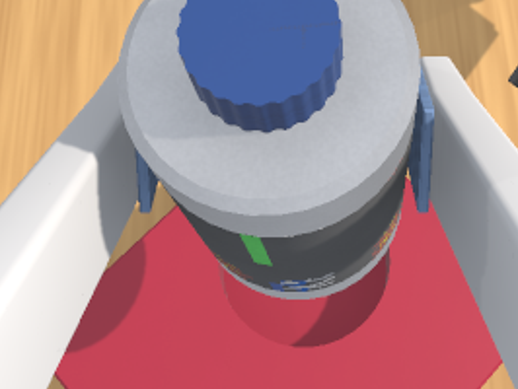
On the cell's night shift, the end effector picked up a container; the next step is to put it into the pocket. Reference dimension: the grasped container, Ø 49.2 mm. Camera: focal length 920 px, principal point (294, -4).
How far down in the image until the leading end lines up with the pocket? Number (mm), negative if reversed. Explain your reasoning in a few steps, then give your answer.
Leading end at (299, 194), pocket at (303, 255)
Gap along the axis ≈ 68.5 mm
Pushed straight in, it lands at (303, 252)
Its miss has a component of 3.0 px up in the image
Scale that way ≈ 3.31 px/mm
Offset = 3.0 / 3.31 = 0.9 mm
So: 0.9
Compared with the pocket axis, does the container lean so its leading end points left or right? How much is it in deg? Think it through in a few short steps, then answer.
Leading end at (299, 194)
50 mm back along its center line: (282, 127)
If it were straight, that would be at (294, 127)
The difference has a component of 11.2 px left
At about 5.19 px/mm, that's 11.2 / 5.19 = 2.2 mm
Its top leans asin(2.2 / 50) = 3° that way, so its leading end points right
So: 3° right
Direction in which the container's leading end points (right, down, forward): [0.07, 0.45, 0.89]
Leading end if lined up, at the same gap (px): (299, 198)
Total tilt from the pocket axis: 2°
